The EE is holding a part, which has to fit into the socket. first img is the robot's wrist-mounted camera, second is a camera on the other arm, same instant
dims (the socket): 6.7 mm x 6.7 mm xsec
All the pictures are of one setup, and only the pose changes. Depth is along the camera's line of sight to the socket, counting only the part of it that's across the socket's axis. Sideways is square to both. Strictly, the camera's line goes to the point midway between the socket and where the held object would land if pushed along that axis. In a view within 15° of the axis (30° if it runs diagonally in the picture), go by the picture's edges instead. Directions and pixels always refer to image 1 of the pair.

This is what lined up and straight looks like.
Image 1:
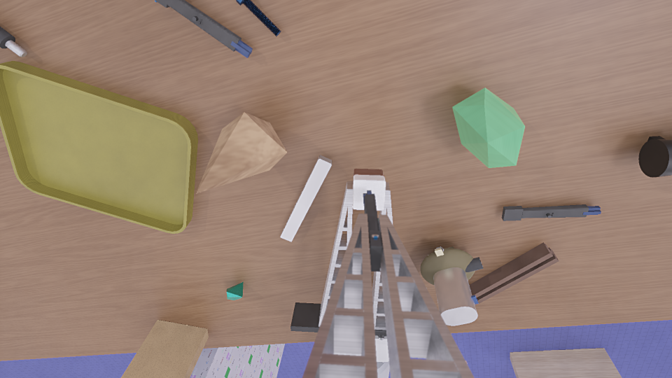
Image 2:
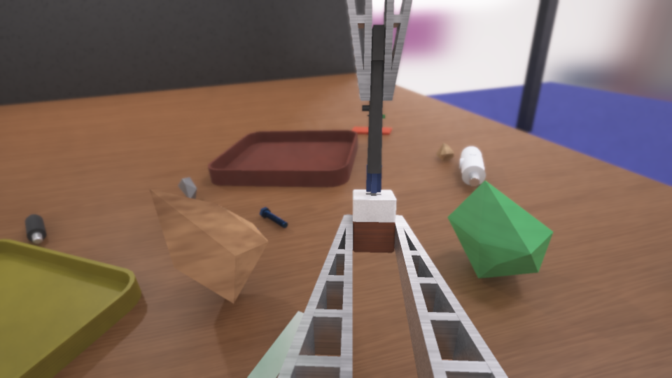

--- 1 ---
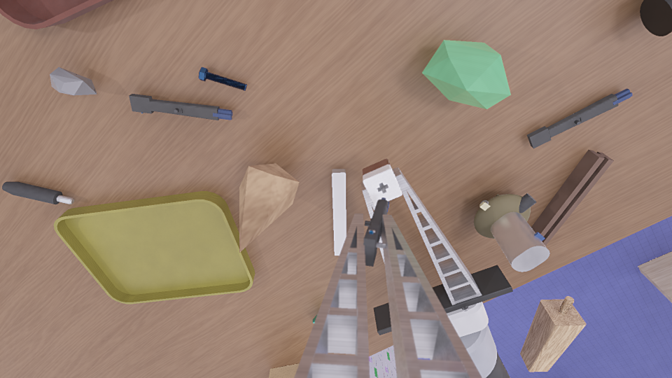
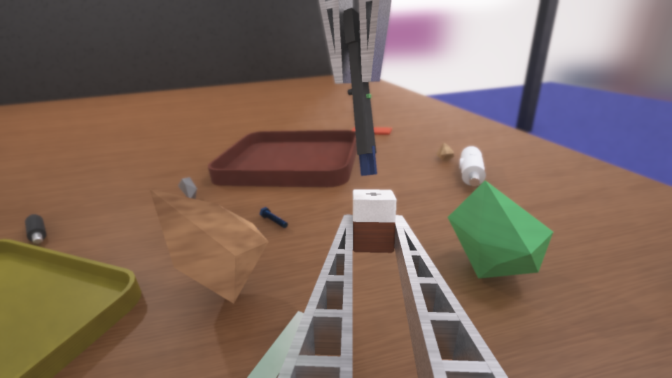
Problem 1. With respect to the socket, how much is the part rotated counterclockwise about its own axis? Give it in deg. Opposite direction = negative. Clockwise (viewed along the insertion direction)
-27
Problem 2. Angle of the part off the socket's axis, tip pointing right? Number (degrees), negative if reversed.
8
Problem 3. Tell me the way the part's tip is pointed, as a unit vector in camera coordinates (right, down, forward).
[0.22, -0.24, 0.94]

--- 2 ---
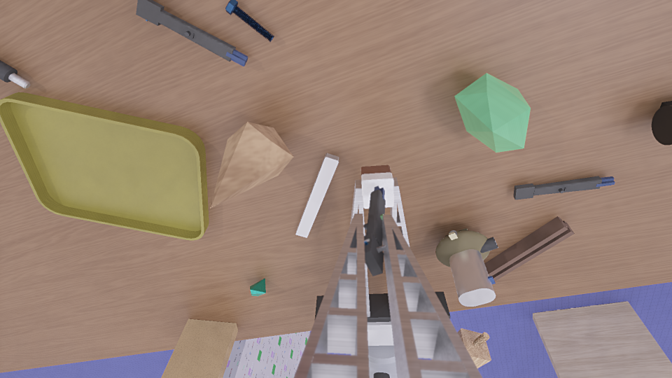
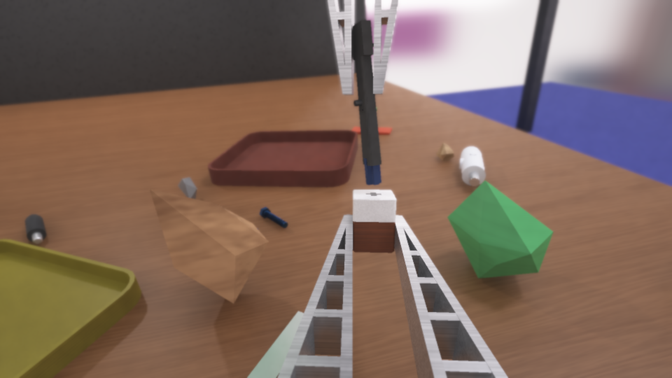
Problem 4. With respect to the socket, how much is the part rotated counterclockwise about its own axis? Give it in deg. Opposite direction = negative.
23
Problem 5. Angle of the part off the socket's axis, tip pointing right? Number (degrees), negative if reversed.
6
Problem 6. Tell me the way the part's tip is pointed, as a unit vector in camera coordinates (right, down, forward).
[0.16, -0.41, 0.90]

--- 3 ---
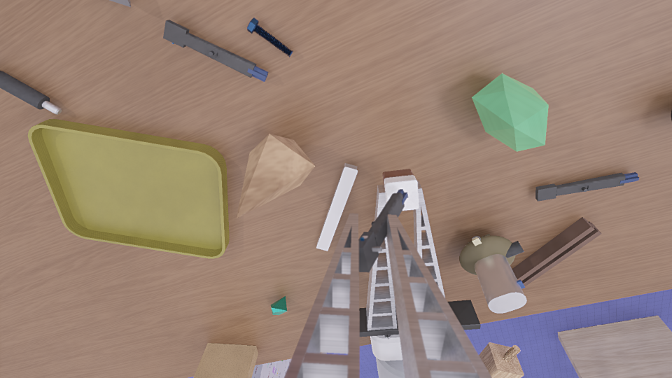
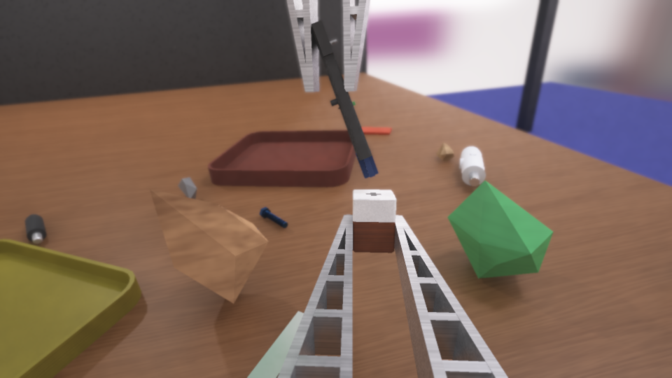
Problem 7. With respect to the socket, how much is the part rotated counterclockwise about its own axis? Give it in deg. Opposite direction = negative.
7
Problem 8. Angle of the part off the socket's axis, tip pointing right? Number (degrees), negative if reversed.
21
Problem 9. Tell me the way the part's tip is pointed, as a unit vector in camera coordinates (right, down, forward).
[0.41, -0.37, 0.84]

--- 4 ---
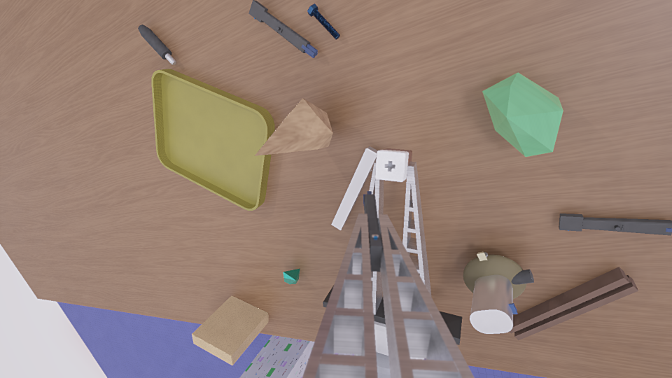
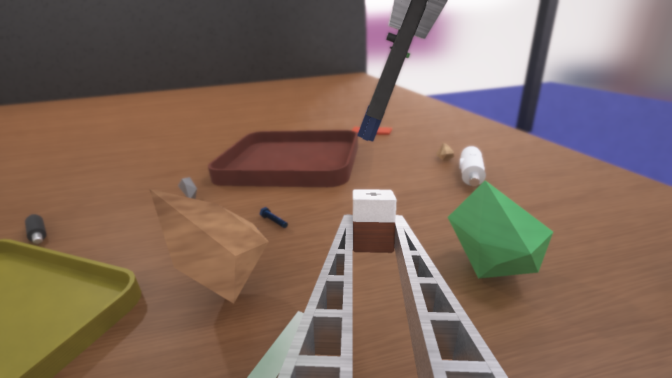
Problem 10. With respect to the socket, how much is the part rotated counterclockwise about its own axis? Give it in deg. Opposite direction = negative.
0
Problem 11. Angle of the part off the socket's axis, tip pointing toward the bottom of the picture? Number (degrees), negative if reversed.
-18
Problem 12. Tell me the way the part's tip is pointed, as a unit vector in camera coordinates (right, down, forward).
[0.06, -0.34, 0.94]

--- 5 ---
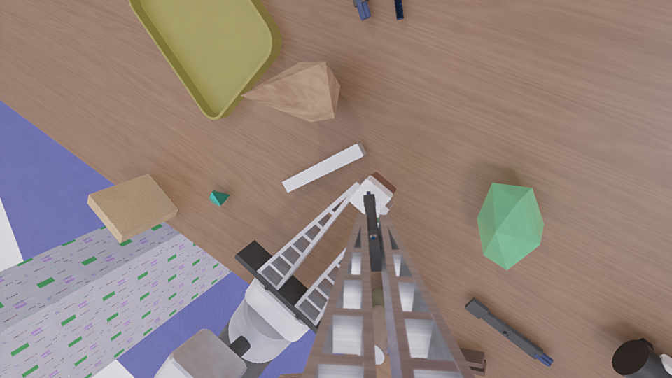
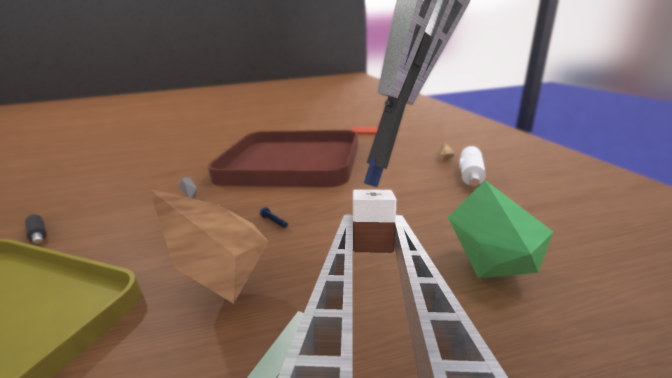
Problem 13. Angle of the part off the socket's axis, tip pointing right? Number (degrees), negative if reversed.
-16
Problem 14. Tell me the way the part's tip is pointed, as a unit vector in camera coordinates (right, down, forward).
[0.06, -0.34, 0.94]
